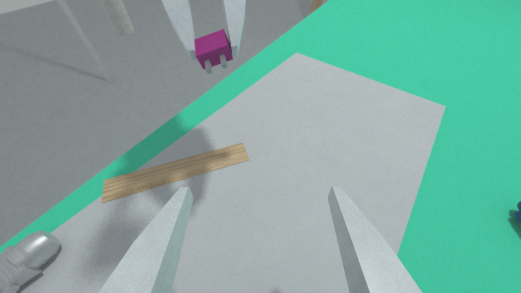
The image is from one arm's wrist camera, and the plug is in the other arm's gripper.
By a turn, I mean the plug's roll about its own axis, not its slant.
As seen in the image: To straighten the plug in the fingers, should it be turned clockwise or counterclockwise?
Clockwise

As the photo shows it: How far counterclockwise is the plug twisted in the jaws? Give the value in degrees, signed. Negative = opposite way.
15

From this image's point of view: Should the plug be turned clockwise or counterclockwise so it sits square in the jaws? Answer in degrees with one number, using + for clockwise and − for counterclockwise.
15

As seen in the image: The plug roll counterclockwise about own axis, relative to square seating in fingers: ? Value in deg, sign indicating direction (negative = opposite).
15
